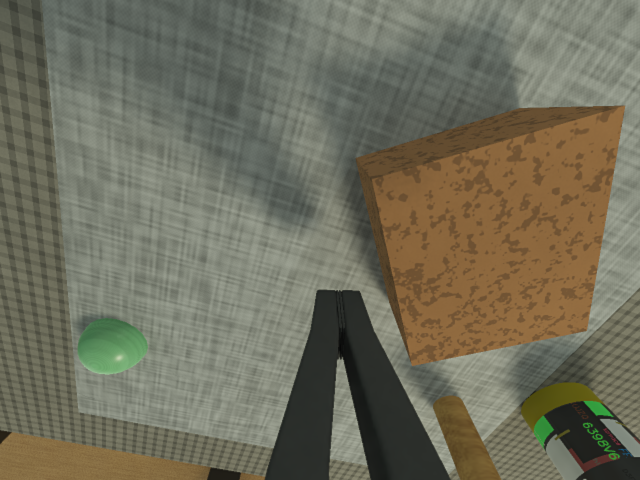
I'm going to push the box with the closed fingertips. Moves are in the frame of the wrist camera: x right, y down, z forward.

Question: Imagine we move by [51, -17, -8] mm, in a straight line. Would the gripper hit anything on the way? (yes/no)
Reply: yes
